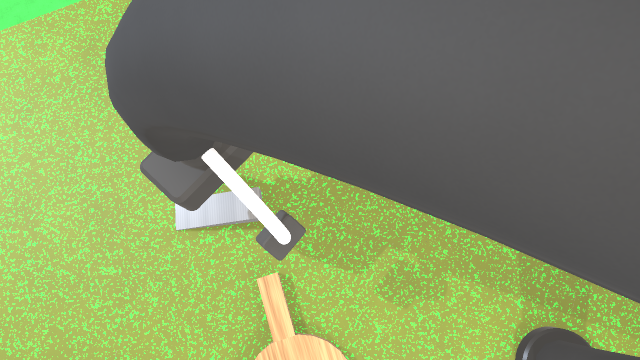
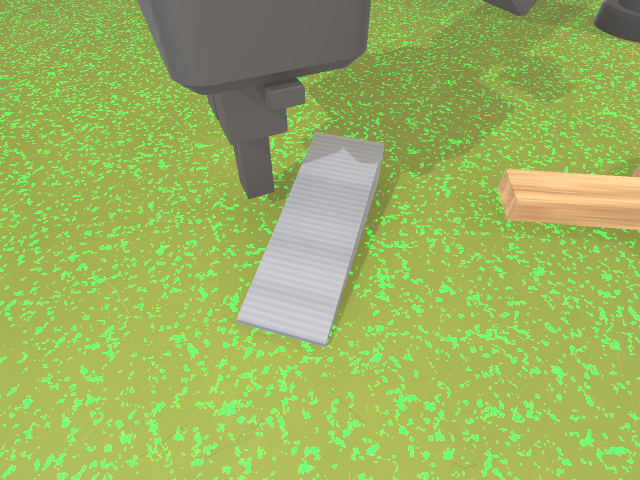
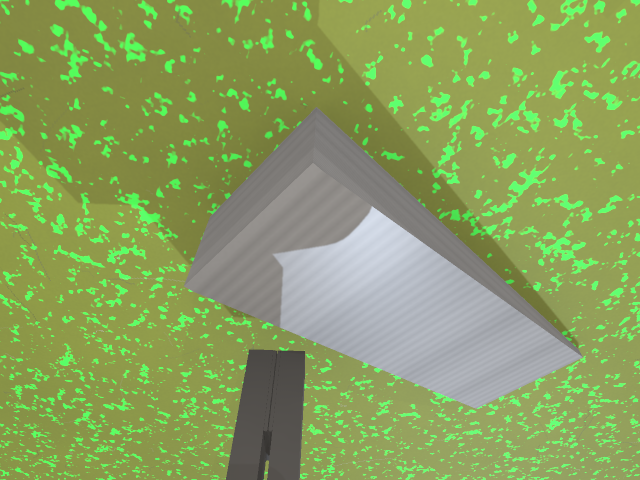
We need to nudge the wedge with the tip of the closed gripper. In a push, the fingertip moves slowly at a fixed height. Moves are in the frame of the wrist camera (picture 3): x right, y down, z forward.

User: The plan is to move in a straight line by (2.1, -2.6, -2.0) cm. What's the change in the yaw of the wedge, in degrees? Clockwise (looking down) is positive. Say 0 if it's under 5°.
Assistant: 21

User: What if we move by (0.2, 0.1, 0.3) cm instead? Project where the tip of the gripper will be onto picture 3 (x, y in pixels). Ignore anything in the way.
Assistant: (284, 367)

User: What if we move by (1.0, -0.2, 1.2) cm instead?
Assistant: (313, 349)

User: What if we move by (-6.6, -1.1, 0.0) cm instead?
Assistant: (41, 328)
